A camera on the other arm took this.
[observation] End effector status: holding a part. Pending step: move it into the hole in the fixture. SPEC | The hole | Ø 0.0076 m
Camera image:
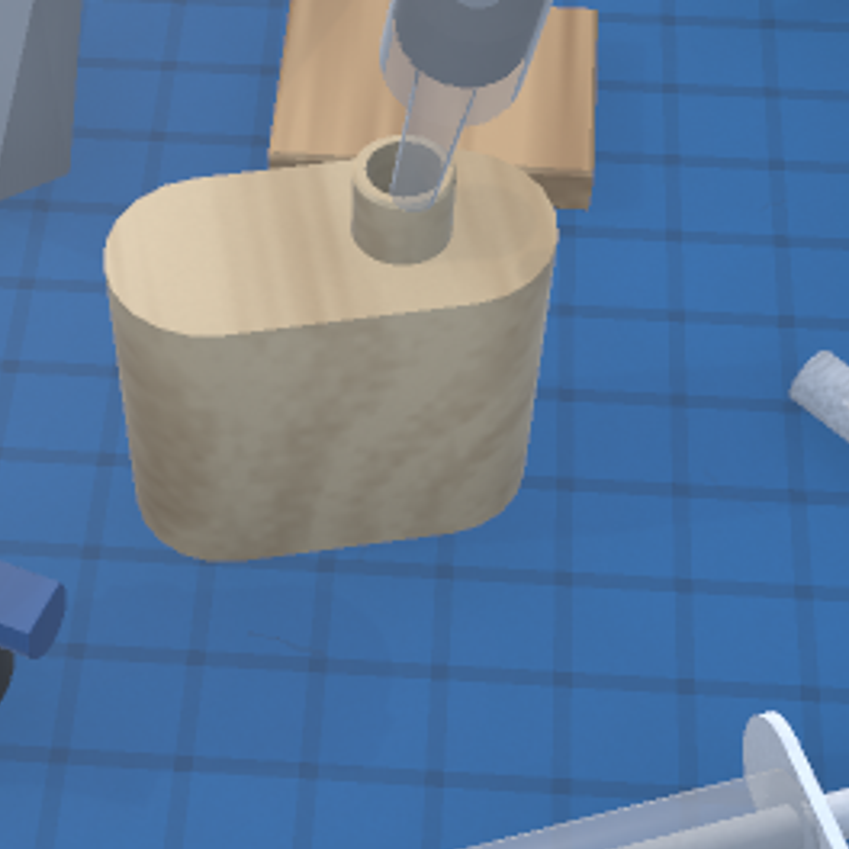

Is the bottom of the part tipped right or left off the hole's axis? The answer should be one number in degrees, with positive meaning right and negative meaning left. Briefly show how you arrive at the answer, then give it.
Bottom at (413, 191)
20 mm back along its center line: (450, 67)
If it were straight, that would be at (423, 13)
The difference has a component of 29.9 px right
At about 11.85 px/mm, that's 29.9 / 11.85 = 2.5 mm
Its back end leans asin(2.5 / 20) = 7° that way, so its bottom points left
Answer: -7
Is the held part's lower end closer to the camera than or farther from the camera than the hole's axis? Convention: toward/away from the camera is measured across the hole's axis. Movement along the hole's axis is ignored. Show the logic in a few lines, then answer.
Bottom at (413, 191), hole at (404, 168)
Gap along the axis ≈ 3.1 mm
Pushed straight in, it lands at (412, 216)
Its miss has a component of 47.2 px closer to the camera
Scale that way ≈ 7.49 px/mm
Offset = 47.2 / 7.49 = 6.3 mm
Answer: closer
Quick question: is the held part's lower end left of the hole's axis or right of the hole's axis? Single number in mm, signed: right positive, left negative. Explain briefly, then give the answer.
Bottom at (413, 191), hole at (404, 168)
Gap along the axis ≈ 3.1 mm
Pushed straight in, it lands at (412, 216)
Its miss has a component of 10.0 px right
Scale that way ≈ 10.39 px/mm
Offset = 10.0 / 10.39 = 1.0 mm
Answer: +1.0
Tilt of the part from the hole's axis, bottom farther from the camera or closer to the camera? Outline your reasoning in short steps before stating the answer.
If it were straight, the part would be seen about 46° from end-on
It's seen about 31° from end-on
Its back end leans 46 - 31 = 15° closer to the camera, so its bottom points farther from the camera
Answer: farther
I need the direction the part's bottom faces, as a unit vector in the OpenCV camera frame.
[-0.10, 0.23, 0.97]
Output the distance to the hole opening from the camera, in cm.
19.5 cm
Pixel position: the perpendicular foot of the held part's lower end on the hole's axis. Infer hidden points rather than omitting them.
(405, 144)
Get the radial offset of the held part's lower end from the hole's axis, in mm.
6.4 mm
